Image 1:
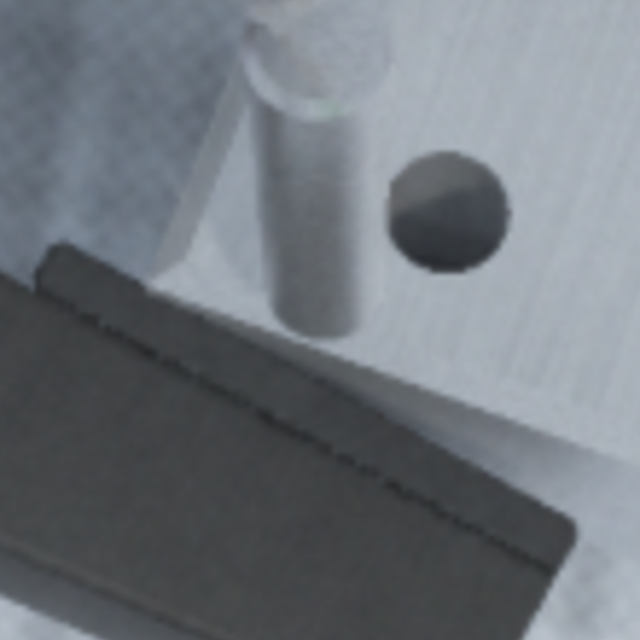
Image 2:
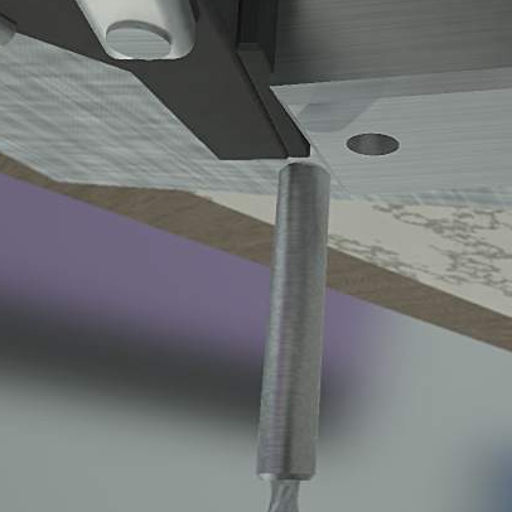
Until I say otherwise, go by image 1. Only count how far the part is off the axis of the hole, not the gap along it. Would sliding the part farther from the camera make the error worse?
No
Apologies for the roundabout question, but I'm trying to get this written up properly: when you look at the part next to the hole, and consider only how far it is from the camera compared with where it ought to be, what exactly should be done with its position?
Move it farther from the camera
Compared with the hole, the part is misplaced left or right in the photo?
Left
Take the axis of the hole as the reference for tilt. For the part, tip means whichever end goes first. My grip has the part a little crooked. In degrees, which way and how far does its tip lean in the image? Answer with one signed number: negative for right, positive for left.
-2°
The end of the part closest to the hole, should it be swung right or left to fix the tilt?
It should be swung left.
